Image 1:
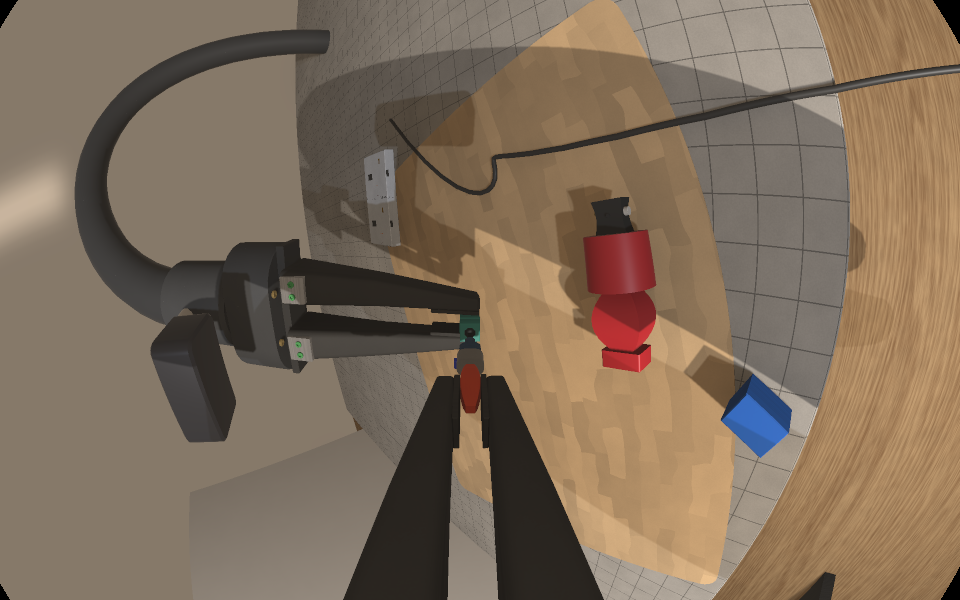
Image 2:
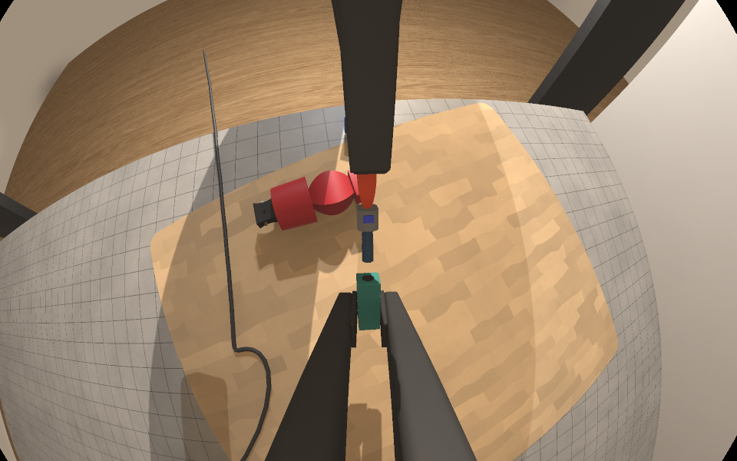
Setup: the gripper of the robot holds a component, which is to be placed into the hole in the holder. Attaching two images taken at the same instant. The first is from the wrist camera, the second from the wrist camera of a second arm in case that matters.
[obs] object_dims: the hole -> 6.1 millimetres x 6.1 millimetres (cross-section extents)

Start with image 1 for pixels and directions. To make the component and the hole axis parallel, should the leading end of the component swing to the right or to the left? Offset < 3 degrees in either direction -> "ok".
ok
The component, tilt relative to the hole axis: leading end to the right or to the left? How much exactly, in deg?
0 degrees
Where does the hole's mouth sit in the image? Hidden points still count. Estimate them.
[469, 332]
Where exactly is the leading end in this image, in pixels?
[470, 341]
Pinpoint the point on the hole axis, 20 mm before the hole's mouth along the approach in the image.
[470, 349]
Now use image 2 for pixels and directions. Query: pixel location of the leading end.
[367, 260]
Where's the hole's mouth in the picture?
[368, 277]
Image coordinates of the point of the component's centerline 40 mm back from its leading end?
[366, 182]
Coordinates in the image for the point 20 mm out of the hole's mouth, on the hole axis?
[367, 243]
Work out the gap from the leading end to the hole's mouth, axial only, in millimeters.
10 mm
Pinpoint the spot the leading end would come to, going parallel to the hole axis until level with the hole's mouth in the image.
[368, 277]
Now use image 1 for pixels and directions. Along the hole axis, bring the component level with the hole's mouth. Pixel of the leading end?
[469, 332]
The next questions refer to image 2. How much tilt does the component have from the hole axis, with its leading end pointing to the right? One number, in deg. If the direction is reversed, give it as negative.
0
